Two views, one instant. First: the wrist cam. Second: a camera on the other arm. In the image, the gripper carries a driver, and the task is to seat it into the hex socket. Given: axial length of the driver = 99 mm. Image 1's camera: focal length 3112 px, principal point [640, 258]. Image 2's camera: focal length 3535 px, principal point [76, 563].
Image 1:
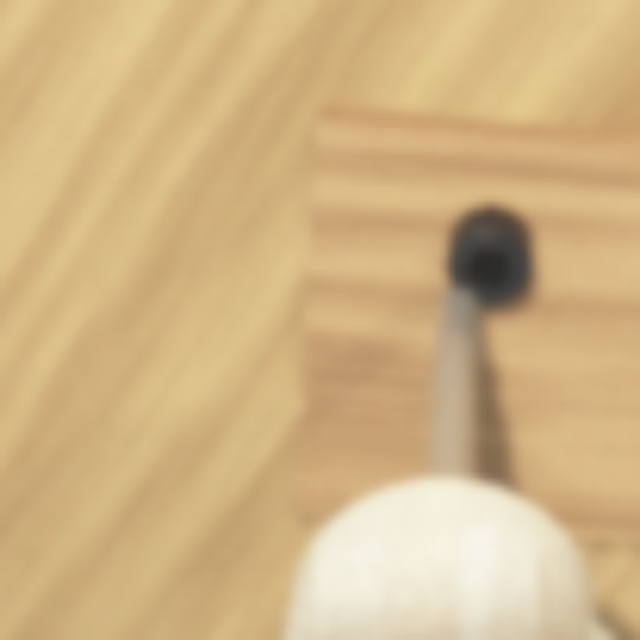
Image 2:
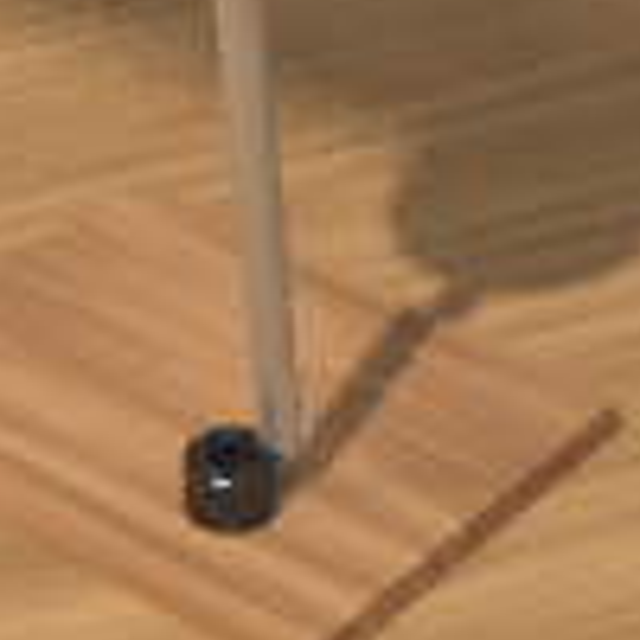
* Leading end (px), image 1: [458, 303]
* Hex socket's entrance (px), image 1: [489, 270]
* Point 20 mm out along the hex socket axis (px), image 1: [480, 399]
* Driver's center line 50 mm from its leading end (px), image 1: [444, 602]
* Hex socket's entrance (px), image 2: [231, 452]
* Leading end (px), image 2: [281, 441]
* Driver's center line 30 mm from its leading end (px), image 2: [248, 100]
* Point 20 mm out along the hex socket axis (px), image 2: [230, 217]
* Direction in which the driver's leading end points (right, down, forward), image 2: [0.11, 0.71, 0.70]
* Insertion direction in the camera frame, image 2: [0.03, 0.76, 0.65]
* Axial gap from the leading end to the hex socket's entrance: 0.03 cm
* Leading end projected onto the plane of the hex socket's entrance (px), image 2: [281, 444]
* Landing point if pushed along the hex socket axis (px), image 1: [458, 301]
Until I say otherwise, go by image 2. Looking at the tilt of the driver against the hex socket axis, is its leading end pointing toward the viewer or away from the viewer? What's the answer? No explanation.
Away
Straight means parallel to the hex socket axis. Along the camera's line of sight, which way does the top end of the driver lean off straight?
Toward the camera
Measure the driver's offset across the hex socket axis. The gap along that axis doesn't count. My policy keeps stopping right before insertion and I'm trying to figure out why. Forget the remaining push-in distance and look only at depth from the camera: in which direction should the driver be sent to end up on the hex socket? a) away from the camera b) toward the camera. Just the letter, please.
b
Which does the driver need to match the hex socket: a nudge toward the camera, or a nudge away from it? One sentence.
It needs a nudge toward the camera.
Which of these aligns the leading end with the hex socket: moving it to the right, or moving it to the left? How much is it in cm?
Left, 0.35 cm
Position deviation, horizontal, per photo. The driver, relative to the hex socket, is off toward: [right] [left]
Right
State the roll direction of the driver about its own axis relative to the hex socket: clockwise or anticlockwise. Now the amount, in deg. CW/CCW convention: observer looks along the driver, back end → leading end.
Hard to tell from this view: somewhere between 20° clockwise and 19° anticlockwise. A closer look or another angle would help.
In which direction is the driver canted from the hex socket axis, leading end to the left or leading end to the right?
Right
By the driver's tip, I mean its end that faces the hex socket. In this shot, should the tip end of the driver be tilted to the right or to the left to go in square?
It should be tilted to the left.
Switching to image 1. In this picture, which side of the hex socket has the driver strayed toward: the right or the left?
It has strayed toward the left.
